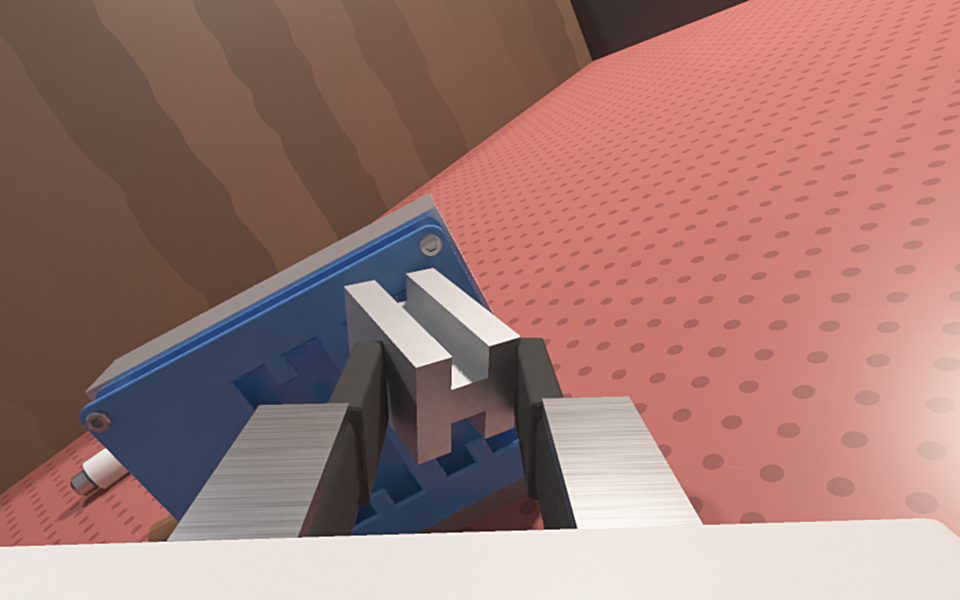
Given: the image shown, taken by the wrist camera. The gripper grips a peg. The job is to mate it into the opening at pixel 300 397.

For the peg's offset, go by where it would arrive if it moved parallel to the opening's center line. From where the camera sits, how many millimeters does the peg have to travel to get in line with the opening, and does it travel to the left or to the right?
24.1 mm, to the left

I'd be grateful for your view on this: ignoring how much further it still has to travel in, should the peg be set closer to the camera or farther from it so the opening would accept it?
farther

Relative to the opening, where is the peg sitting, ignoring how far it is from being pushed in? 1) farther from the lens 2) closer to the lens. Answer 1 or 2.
2

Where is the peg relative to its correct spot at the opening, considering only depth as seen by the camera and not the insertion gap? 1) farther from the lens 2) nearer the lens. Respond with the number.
2

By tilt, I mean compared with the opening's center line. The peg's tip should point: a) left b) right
b

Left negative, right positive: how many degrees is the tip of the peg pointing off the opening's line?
-23°

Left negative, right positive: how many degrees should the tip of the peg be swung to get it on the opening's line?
23°

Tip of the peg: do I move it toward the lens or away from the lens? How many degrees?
Away from the lens, 2°

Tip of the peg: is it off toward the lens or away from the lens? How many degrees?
Toward the lens, 2°

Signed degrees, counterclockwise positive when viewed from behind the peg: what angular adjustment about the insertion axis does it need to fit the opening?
+26

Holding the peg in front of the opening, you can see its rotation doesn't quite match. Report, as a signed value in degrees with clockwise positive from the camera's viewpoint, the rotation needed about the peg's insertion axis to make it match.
-26 degrees

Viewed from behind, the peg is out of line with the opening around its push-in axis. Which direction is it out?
Clockwise
